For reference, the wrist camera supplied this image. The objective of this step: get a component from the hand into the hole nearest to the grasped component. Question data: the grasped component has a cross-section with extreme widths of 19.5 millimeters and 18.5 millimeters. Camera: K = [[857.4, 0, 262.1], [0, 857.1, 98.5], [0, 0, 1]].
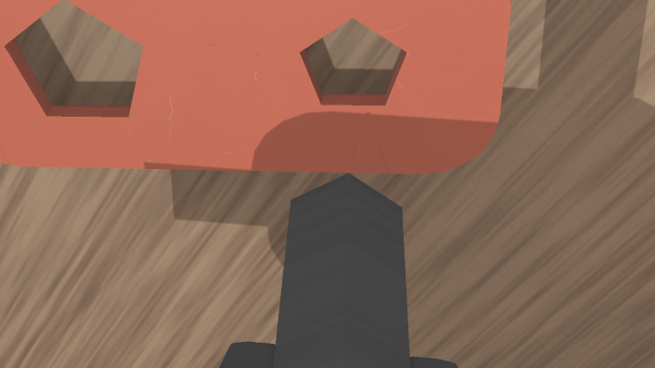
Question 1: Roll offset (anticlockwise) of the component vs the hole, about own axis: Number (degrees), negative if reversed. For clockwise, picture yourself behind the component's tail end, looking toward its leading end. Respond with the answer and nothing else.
-4
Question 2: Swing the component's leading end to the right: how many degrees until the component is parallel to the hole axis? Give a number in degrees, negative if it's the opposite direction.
1
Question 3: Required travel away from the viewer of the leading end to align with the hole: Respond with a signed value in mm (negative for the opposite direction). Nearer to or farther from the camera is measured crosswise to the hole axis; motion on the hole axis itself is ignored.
-17.2
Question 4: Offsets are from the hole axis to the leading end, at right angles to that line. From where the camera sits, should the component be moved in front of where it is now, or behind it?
in front
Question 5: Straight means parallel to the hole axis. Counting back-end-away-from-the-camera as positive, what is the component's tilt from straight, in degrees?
3 degrees
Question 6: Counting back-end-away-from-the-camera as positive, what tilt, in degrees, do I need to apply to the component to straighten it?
-3 degrees
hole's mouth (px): (352, 67)
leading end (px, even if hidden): (345, 214)
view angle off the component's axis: 43°
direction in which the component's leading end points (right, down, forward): [0.10, -0.57, 0.81]
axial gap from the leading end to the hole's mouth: 22.5 mm
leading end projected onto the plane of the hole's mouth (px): (348, 141)
